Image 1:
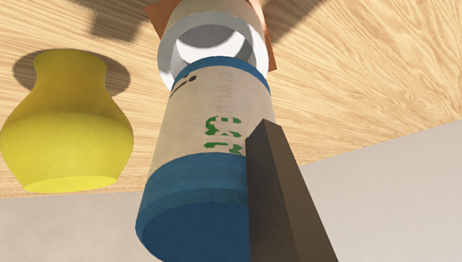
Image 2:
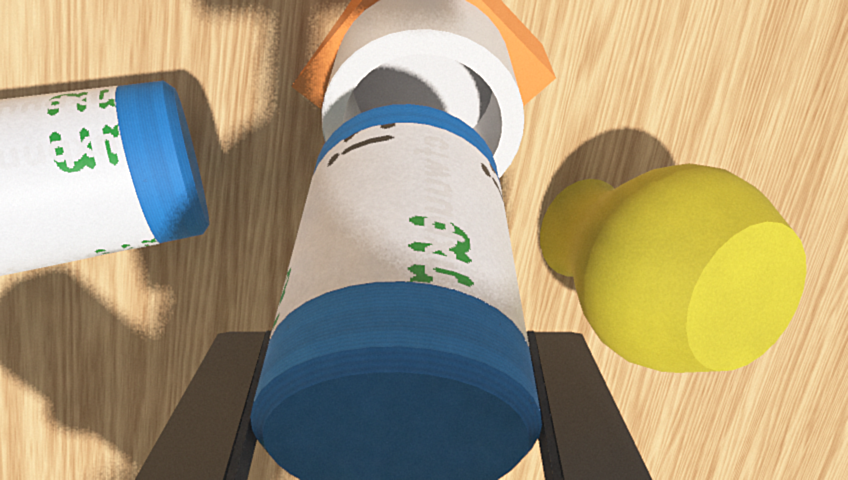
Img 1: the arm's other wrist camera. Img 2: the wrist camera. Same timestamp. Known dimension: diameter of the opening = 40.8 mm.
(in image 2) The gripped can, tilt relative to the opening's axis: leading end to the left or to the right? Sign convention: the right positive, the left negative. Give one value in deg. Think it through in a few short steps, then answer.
Leading end at (407, 181)
50 mm back along its center line: (399, 382)
If it were straight, that would be at (399, 382)
The difference has a component of 0.0 px to the right
At about 6.79 px/mm, that's 0.0 / 6.79 = 0.0 mm
Its tail end leans asin(0.0 / 50) = 0° that way
Answer: 0

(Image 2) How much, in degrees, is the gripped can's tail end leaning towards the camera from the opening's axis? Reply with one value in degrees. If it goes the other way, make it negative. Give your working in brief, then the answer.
If it were straight, the gripped can would be seen about 36° from end-on
It's seen about 36° from end-on
Its tail end leans 36 - 36 = 0°
Answer: 0

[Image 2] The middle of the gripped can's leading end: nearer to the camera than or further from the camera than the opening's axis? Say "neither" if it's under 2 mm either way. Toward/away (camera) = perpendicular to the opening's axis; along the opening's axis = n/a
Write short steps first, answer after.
Image 2: leading end at (407, 181), opening at (422, 131)
Image 1: leading end at (221, 98), opening at (213, 67)
Let g be the gap along the axis, d the offset away from image 2's camera, and s the offset to the right in image 2
s ≈ -3.5 mm
In image 2 it looks 10.7 mm out along the axis: 0.51 g + 0.86 d + 0.02 s = 10.7
In image 1 it looks 11.6 mm out along the axis: 0.5 g - 0.34 d + 0.8 s = 11.6
Solving: g = 26.6 mm, d = -3.2 mm
Answer: Nearer
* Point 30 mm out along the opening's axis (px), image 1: (209, 106)
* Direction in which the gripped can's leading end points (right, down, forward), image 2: [0.00, -0.67, 0.74]
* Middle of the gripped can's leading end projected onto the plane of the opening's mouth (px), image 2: (409, 119)
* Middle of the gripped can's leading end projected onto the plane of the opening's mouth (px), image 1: (222, 64)
